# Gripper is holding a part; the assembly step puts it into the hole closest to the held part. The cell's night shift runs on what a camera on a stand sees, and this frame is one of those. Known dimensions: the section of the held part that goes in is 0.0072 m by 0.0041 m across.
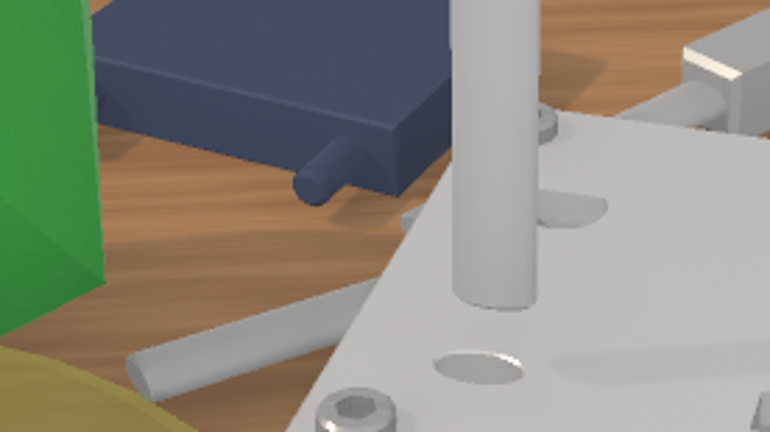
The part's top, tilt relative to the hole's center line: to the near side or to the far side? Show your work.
Lower end at (494, 300)
20 mm back along its center line: (495, 74)
If it were straight, that would be at (494, 84)
The difference has a component of 10.7 px to the far side
At about 5.87 px/mm, that's 10.7 / 5.87 = 1.8 mm
Its top leans asin(1.8 / 20) = 5° that way, so its lower end points to the near side
Answer: Far side
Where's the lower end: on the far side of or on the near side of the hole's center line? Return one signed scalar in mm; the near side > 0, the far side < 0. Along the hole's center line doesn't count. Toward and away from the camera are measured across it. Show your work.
Lower end at (494, 300), hole at (478, 367)
Gap along the axis ≈ 7.2 mm
Pushed straight in, it lands at (494, 372)
Its miss has a component of 5.8 px to the near side
Scale that way ≈ 6.77 px/mm
Offset = 5.8 / 6.77 = 0.9 mm
Answer: 0.9
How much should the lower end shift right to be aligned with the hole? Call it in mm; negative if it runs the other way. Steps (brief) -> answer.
Lower end at (494, 300), hole at (478, 367)
Gap along the axis ≈ 7.2 mm
Pushed straight in, it lands at (494, 372)
Its miss has a component of 15.3 px right
Scale that way ≈ 11.99 px/mm
Offset = 15.3 / 11.99 = 1.3 mm
Answer: -1.3
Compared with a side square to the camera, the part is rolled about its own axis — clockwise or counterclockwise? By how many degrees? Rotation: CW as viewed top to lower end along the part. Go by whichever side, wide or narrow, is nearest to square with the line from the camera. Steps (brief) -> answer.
Across its lower end, its midline runs from (459, 293) to (530, 306)
Square to the camera, that would run from (456, 300) to (532, 300)
So it's rolled about 21° clockwise
Answer: Clockwise, 21°
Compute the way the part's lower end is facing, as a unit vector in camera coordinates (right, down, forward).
[-0.03, 0.92, 0.40]
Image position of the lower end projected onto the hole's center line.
(478, 294)
